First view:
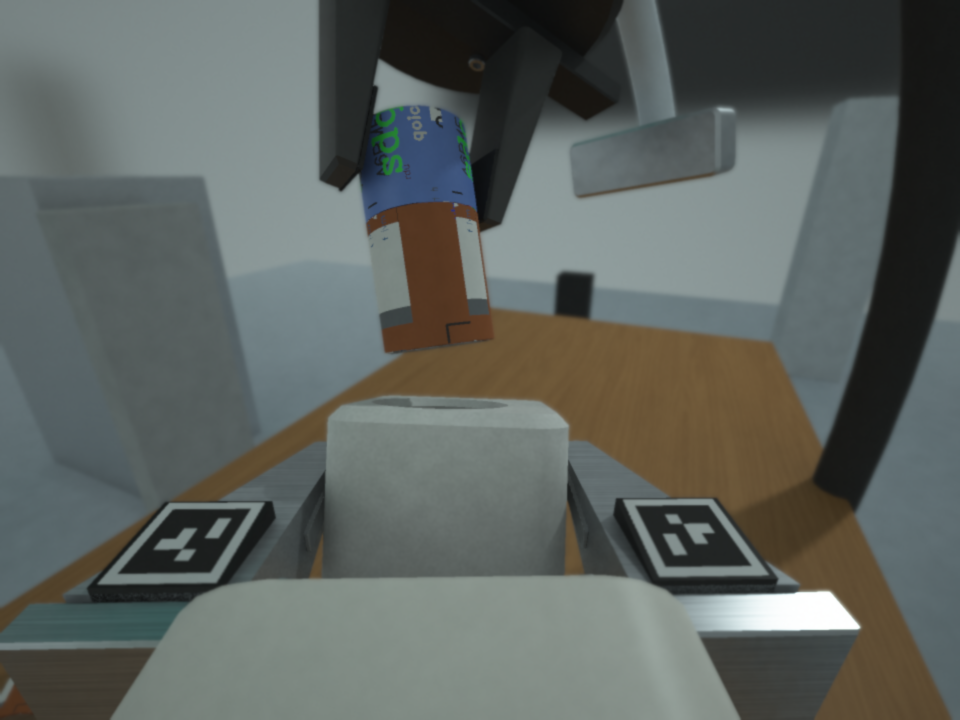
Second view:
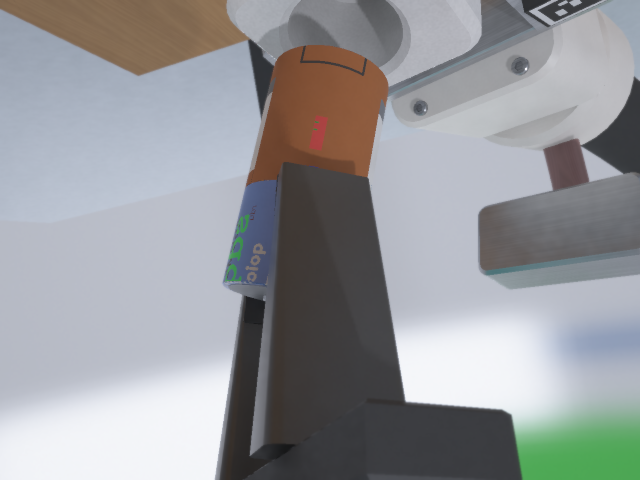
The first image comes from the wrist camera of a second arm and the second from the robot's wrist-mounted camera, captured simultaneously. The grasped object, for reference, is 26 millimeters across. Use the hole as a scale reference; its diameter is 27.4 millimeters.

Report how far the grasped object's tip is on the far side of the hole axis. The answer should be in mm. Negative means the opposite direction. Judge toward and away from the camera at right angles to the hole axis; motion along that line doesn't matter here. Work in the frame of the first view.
2.3
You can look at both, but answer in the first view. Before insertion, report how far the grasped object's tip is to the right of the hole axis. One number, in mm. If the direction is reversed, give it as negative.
-0.5
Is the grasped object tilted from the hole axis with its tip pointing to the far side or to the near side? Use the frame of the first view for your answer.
Far side
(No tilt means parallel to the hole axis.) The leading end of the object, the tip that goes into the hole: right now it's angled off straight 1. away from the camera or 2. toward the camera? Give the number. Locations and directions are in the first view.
1
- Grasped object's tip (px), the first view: [440, 347]
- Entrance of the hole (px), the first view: [440, 402]
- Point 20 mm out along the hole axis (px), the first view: [443, 316]
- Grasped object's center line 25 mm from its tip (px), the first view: [425, 242]
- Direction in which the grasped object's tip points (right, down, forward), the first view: [0.14, 0.99, 0.02]
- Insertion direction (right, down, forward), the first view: [-0.03, 1.00, -0.02]
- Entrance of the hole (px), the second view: [344, 40]
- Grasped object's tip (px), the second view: [331, 80]
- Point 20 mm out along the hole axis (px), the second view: [337, 110]
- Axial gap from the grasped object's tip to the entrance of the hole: 12.9 mm
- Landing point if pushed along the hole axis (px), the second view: [335, 36]
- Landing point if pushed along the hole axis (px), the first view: [438, 402]
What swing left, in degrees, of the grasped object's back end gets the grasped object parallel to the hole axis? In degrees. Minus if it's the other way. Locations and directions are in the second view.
-5
